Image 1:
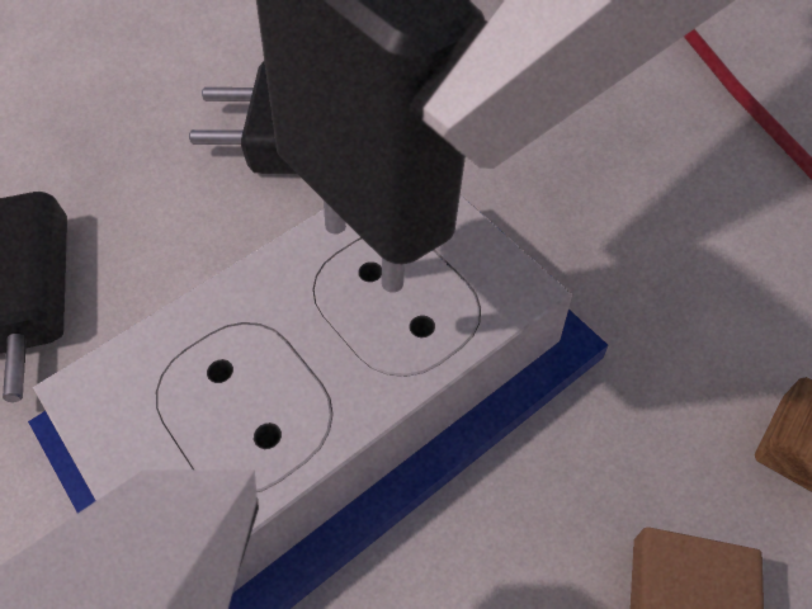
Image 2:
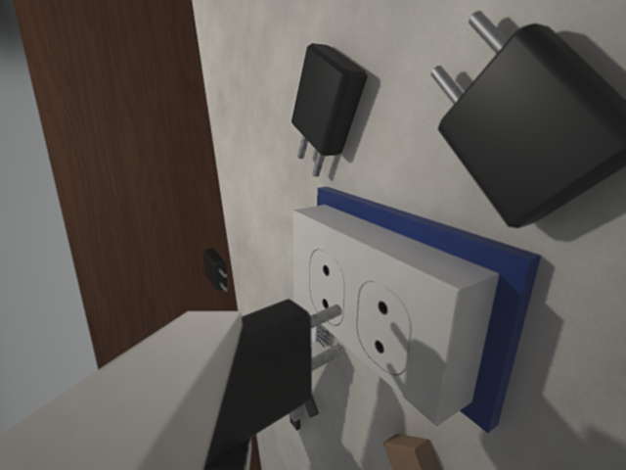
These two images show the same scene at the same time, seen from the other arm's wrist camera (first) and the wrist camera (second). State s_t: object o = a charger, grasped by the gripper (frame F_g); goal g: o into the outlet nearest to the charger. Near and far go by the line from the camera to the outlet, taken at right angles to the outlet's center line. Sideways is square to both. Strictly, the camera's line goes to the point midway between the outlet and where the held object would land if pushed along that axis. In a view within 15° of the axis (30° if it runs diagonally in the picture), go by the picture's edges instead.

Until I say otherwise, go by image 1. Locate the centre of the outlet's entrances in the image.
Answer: (395, 298)
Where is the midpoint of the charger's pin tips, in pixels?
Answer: (363, 255)
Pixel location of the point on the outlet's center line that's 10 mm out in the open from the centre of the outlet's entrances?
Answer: (393, 273)
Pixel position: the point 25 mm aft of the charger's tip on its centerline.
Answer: (362, 164)
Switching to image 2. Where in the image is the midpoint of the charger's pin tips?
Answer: (338, 330)
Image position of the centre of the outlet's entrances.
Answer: (381, 327)
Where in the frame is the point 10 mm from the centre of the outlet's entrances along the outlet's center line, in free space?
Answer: (362, 335)
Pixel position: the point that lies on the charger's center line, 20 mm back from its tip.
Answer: (297, 350)
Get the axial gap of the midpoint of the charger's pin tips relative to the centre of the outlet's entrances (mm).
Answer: 18.1
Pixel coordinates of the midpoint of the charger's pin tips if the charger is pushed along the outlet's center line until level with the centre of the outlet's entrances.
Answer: (373, 316)
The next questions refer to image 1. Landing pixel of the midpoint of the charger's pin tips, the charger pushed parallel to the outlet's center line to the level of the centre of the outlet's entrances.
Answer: (370, 303)
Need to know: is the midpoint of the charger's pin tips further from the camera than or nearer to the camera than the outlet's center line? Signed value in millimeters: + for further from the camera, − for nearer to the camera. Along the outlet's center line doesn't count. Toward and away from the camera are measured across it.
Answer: -0.5
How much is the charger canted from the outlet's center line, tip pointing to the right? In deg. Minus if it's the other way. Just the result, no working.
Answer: -5
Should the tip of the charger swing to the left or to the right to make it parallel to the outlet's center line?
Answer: right
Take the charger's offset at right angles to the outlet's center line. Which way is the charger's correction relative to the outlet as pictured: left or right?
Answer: Right
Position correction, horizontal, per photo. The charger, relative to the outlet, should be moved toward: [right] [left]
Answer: Right
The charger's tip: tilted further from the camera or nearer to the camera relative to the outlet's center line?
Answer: nearer
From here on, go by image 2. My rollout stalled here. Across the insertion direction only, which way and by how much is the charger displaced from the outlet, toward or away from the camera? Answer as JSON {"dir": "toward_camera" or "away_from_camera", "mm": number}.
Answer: {"dir": "away_from_camera", "mm": 2.0}
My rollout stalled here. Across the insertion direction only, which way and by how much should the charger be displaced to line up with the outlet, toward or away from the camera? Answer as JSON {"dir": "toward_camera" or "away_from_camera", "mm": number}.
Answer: {"dir": "toward_camera", "mm": 2.0}
